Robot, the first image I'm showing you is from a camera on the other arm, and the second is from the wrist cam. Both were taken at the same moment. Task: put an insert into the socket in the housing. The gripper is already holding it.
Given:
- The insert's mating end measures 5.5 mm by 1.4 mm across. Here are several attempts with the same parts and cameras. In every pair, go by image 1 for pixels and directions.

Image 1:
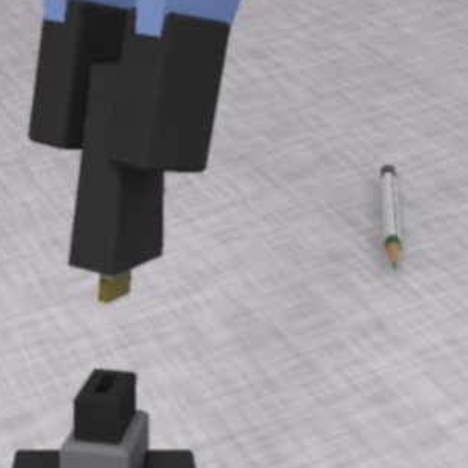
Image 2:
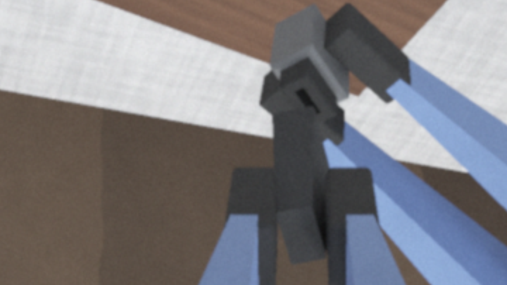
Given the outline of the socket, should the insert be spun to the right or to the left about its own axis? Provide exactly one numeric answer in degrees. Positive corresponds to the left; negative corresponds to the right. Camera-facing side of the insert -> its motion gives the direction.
-19
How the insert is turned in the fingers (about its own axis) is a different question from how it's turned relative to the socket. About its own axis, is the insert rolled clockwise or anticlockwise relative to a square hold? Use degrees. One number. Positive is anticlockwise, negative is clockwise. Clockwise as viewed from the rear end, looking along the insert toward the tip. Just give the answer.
13
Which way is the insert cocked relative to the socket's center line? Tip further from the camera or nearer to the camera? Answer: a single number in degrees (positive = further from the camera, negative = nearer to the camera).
0
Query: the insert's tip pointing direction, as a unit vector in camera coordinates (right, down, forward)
[-0.06, 0.94, 0.35]

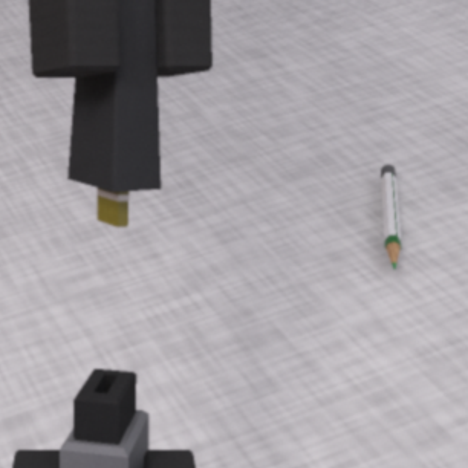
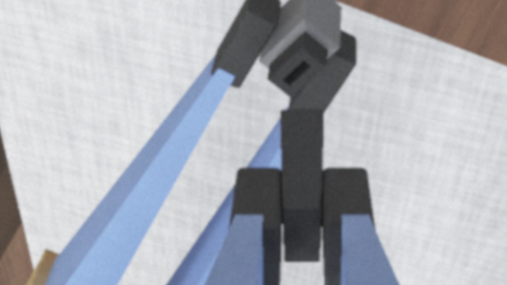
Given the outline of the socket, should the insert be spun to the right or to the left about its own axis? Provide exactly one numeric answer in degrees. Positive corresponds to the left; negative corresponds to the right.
42
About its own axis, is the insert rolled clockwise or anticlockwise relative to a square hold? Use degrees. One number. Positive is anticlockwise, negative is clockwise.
0
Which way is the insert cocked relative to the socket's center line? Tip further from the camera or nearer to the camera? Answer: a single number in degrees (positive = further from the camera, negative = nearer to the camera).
-5
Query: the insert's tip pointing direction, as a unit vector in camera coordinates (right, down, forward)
[-0.02, 0.96, 0.26]

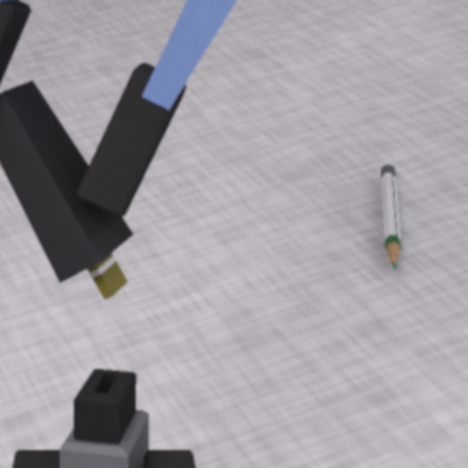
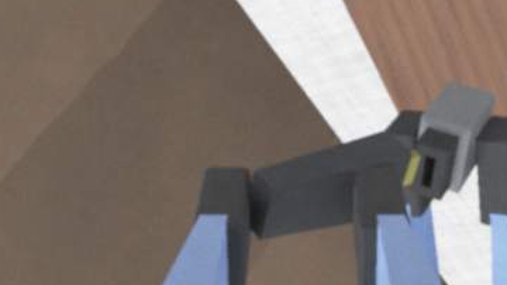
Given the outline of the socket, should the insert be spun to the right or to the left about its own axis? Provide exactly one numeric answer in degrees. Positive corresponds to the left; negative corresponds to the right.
-8
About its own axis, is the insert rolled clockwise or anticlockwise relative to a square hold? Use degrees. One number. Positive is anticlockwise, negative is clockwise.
-21
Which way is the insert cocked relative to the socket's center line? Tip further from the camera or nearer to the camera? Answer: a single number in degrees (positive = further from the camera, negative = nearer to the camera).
-11
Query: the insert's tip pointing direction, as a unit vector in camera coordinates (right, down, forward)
[0.50, 0.86, 0.14]
